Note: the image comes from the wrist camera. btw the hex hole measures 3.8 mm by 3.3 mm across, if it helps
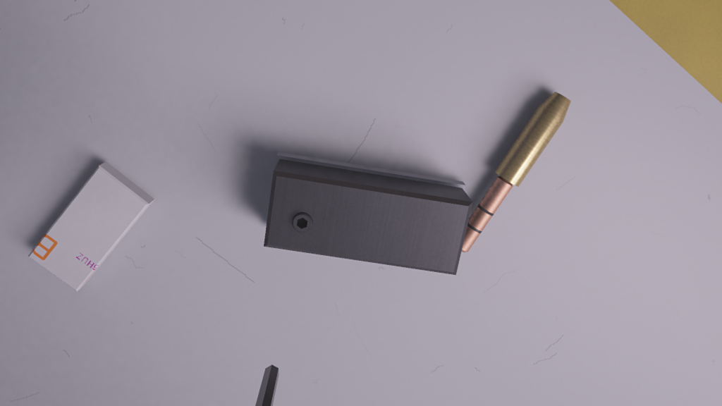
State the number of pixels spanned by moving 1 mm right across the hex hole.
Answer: 3.2

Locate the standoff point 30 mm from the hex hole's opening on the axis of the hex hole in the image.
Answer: x=293, y=257

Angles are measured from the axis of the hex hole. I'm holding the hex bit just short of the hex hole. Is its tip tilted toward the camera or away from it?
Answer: Away from the camera.

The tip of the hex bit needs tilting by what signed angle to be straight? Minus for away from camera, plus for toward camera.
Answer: +11°

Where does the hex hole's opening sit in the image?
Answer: x=302, y=223

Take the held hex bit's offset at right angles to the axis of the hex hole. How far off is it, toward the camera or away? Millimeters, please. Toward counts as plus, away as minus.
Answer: -17.4 mm

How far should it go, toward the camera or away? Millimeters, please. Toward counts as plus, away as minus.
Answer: +17.4 mm

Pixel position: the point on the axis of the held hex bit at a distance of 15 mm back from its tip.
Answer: x=265, y=398

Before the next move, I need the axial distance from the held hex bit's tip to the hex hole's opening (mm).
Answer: 57.7 mm

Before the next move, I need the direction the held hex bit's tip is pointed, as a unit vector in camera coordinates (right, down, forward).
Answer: [-0.06, -0.08, 0.99]

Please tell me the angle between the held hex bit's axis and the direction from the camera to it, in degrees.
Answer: 21 degrees

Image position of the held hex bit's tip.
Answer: x=272, y=371

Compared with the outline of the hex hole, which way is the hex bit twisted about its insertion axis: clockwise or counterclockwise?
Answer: It's twisted counterclockwise.

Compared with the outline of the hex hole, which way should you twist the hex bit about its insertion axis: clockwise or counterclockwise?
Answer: Twist it clockwise.
